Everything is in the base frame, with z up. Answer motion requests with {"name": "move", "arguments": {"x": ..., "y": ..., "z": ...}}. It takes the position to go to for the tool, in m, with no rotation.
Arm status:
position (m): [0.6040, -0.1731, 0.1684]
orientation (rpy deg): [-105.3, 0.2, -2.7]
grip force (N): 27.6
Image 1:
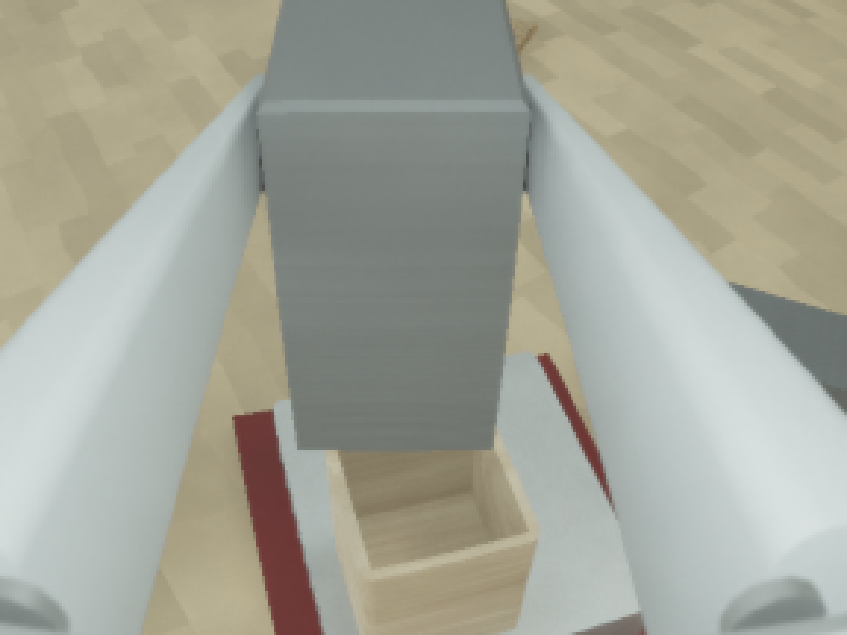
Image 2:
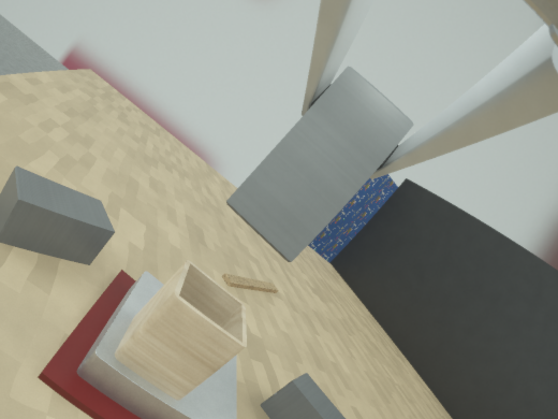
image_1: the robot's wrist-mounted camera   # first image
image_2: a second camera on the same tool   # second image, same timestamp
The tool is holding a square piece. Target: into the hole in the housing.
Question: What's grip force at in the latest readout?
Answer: 27.6 N
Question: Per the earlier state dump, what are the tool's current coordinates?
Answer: [0.6040, -0.1731, 0.1684]
